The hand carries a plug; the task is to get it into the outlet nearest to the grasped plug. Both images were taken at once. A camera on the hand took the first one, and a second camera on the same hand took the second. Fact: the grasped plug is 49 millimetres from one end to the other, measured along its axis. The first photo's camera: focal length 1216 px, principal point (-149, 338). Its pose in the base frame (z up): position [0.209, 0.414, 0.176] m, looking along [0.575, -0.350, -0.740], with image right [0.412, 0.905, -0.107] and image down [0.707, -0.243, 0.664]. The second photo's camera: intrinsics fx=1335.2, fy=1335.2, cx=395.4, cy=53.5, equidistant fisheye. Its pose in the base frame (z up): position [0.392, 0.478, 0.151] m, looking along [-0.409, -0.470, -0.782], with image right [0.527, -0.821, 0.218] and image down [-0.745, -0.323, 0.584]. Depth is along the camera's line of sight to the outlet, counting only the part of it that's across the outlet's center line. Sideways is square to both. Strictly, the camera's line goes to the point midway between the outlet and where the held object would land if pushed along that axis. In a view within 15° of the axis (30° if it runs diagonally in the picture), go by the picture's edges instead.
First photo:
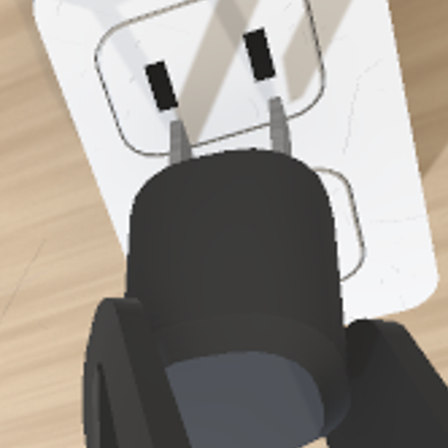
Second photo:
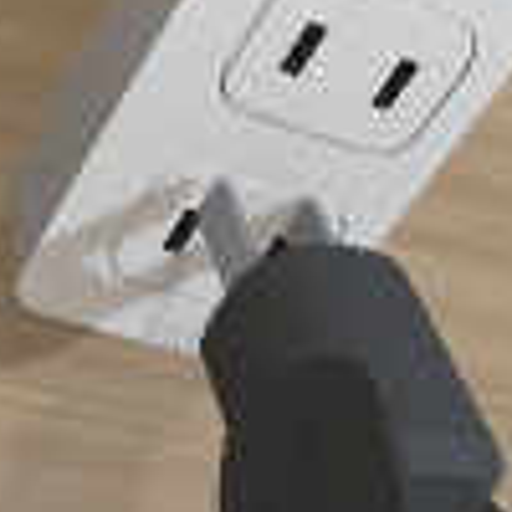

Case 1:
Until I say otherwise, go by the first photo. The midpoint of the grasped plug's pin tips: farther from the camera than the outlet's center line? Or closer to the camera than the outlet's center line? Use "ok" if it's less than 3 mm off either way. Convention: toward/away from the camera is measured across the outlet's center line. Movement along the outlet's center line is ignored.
Farther
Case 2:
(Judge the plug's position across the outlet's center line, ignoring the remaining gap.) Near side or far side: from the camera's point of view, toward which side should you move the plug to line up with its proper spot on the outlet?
Near side
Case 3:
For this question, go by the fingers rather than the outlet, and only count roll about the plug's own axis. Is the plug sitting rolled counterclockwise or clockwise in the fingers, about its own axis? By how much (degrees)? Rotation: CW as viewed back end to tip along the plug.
Counterclockwise, 29°
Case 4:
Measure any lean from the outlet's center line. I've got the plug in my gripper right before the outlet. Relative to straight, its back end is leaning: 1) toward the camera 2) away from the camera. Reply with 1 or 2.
2
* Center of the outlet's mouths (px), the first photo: (209, 71)
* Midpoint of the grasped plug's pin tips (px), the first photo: (229, 125)
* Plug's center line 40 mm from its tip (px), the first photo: (232, 345)
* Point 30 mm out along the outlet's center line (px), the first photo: (239, 204)
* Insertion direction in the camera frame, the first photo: [0.11, -0.66, 0.74]
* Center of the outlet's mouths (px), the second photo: (227, 244)
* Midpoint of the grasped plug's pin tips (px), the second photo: (256, 205)
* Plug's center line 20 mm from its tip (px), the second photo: (306, 321)
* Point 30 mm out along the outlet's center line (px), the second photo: (262, 431)
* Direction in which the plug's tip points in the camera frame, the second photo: [-0.35, -0.57, 0.74]
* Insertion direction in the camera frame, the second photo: [-0.22, -0.58, 0.78]
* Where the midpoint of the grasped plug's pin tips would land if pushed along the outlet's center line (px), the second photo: (254, 198)
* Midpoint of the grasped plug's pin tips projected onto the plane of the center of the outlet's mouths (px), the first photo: (228, 121)
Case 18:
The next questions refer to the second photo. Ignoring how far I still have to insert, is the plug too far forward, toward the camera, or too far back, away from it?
It's too far forward.
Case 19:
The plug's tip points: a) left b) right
a
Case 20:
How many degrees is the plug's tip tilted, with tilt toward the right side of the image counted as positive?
-8°
